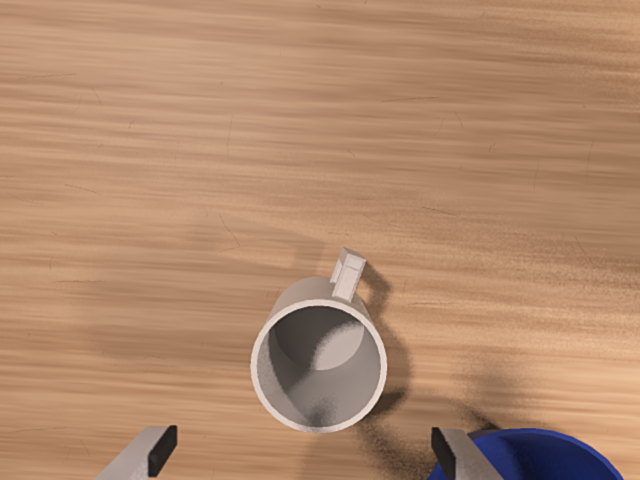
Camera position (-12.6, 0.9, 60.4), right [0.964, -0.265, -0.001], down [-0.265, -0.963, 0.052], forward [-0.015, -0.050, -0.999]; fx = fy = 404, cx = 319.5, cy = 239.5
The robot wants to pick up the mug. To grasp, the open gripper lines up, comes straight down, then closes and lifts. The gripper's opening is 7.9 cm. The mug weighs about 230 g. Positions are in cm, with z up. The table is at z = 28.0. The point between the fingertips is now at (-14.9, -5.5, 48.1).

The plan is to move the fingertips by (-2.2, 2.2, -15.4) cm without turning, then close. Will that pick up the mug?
No

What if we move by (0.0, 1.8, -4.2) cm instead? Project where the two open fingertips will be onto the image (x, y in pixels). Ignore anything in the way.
(201, 339) and (391, 341)

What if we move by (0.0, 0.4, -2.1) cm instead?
(195, 393) and (412, 395)

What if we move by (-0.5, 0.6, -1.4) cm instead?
(173, 399) and (400, 400)

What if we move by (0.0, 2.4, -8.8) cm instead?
(223, 302) and (373, 303)
